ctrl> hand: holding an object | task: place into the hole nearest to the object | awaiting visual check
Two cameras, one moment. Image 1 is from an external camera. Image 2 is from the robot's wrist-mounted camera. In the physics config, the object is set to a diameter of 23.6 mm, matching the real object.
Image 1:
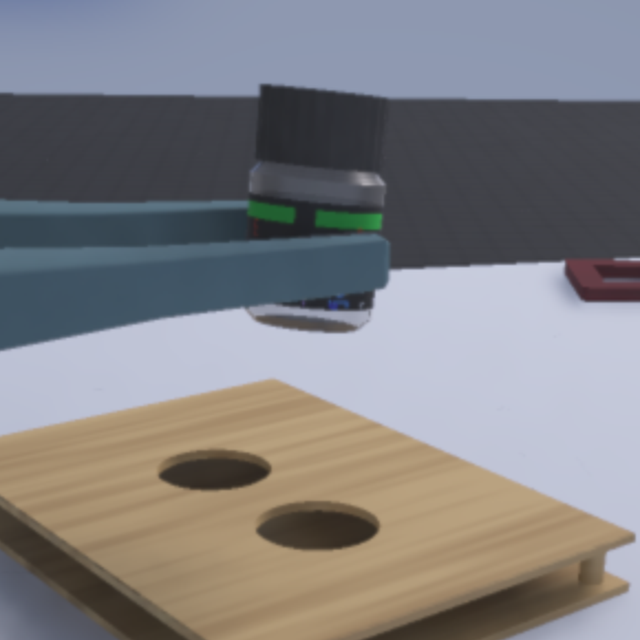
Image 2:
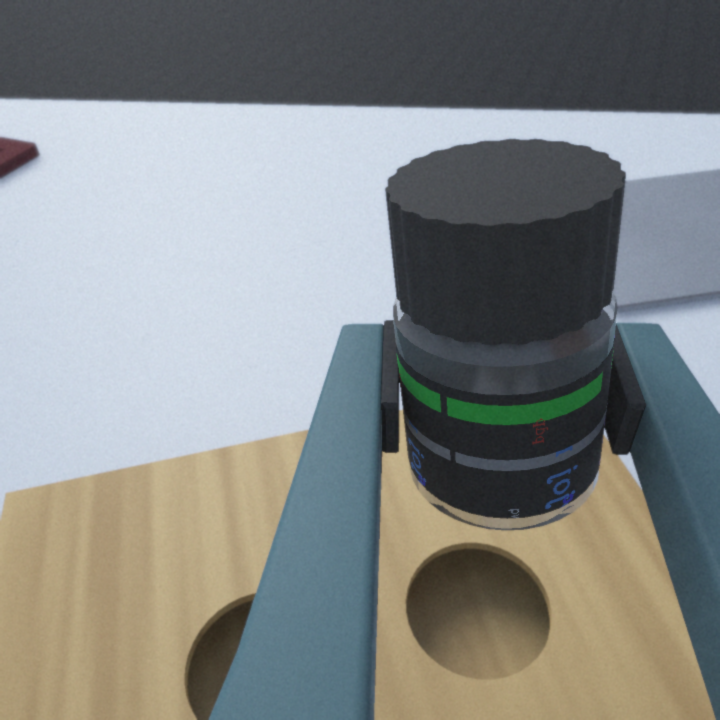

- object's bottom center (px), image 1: (306, 323)
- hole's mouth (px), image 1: (317, 524)
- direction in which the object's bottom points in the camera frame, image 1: [-0.10, 0.92, 0.37]
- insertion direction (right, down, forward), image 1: [-0.02, 0.87, 0.49]
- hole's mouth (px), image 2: (477, 605)
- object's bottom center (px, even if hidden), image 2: (501, 469)
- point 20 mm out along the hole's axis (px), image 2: (487, 540)
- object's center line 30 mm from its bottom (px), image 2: (501, 260)
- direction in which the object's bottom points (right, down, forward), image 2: [0.12, 0.81, 0.57]
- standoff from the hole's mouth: 39.8 mm
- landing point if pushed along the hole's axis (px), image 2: (478, 616)
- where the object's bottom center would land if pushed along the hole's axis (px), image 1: (307, 526)

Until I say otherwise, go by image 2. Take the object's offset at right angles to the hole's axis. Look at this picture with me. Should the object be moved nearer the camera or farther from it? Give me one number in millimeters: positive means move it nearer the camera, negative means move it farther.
-1.9 mm

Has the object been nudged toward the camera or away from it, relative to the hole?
Toward it

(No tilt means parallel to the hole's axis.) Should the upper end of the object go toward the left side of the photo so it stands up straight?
No

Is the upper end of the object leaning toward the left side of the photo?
Yes

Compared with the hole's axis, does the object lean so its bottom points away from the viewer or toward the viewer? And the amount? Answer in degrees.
toward, 6°
